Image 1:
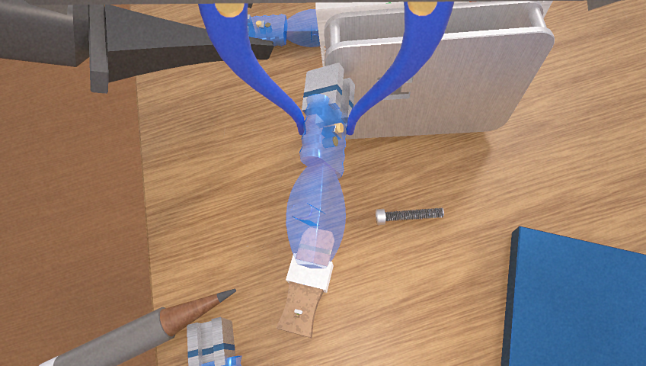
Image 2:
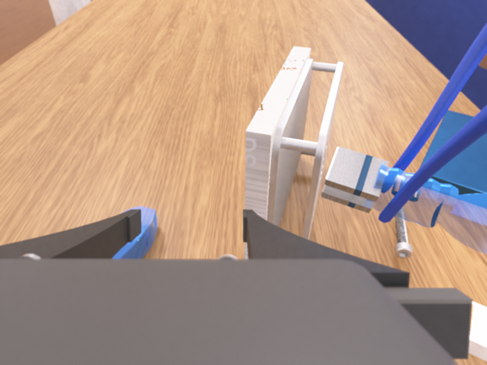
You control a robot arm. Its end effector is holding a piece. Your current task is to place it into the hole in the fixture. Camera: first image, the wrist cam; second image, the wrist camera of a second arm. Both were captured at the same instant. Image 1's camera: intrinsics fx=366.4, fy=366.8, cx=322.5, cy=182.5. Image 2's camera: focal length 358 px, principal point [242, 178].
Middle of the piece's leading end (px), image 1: [331, 77]
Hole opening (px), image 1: [394, 88]
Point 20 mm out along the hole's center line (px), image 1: [397, 119]
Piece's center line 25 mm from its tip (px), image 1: [326, 122]
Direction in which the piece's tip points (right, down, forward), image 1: [0.09, -0.93, 0.35]
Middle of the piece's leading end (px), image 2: [329, 172]
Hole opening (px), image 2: [324, 159]
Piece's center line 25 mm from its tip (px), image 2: [385, 190]
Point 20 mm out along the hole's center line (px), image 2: [362, 165]
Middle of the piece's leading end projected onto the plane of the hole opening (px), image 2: [320, 170]
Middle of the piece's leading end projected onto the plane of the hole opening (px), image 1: [331, 71]
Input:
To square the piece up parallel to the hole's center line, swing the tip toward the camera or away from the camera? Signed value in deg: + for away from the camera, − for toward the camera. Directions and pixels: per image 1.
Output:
5
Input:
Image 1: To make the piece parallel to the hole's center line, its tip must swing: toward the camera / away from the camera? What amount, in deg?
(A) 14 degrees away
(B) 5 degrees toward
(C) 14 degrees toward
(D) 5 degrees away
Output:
D
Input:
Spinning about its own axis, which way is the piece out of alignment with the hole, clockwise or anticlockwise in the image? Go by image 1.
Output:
It's out anticlockwise.
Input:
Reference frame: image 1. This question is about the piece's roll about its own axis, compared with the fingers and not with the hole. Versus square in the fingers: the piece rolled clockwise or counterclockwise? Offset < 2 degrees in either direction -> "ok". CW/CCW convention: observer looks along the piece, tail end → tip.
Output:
Counterclockwise
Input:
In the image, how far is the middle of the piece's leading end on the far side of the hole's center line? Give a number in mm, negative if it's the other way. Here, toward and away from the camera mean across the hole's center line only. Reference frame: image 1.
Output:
-17.5
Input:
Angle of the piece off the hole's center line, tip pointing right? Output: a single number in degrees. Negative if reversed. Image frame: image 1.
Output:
7
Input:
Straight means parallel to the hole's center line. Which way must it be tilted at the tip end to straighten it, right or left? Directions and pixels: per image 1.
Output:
left
